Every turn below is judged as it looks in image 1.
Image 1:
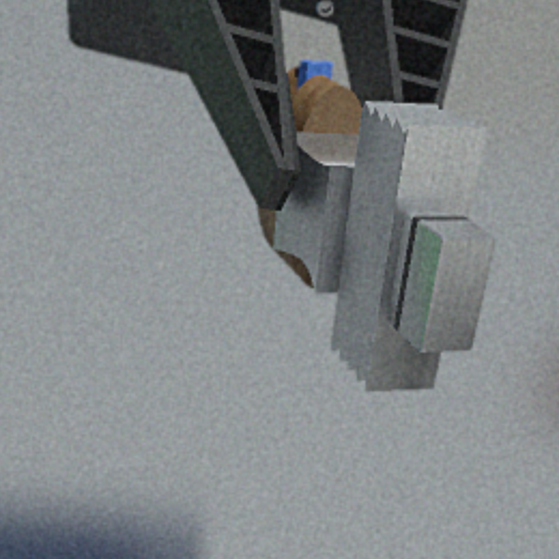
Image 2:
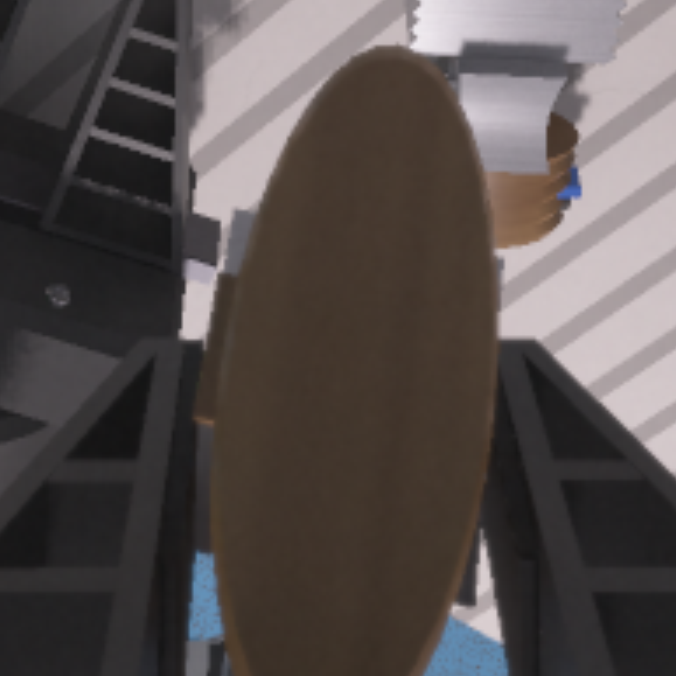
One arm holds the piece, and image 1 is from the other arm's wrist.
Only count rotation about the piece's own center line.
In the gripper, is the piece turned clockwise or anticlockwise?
Anticlockwise

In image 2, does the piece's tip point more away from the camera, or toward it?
Away

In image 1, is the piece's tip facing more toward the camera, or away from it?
Toward
